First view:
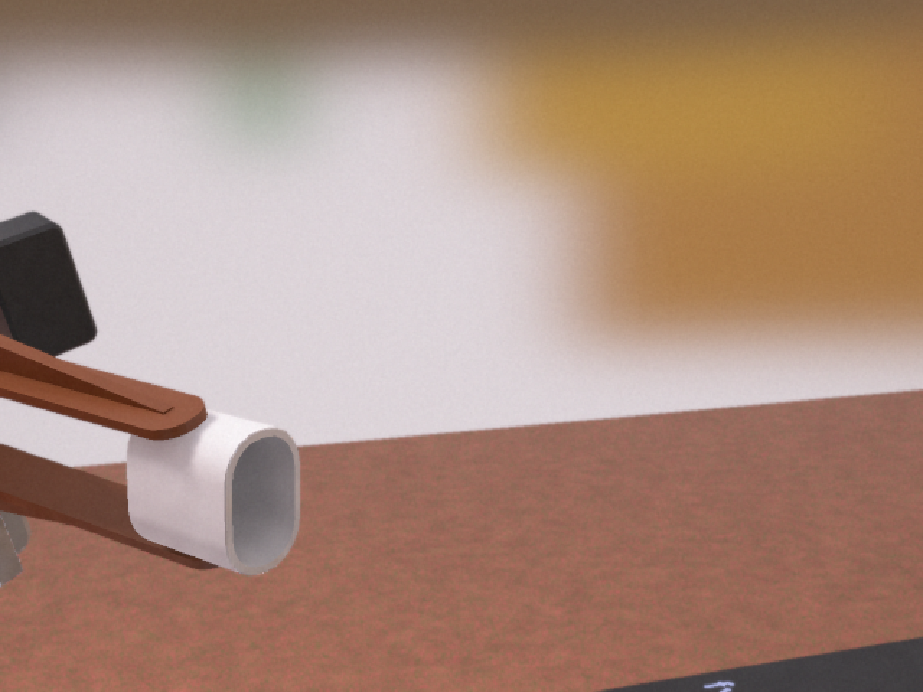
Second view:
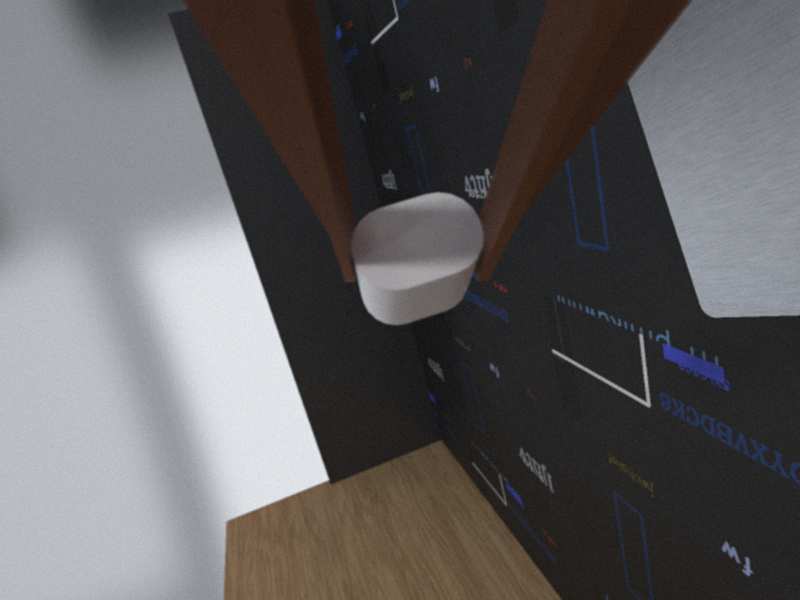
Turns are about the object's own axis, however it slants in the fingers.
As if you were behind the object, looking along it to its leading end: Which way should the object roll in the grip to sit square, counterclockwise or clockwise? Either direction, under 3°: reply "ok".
Clockwise
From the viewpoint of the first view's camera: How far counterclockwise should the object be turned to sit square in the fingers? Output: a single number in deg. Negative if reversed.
19
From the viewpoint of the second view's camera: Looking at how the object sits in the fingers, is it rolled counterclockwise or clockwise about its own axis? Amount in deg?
19° counterclockwise
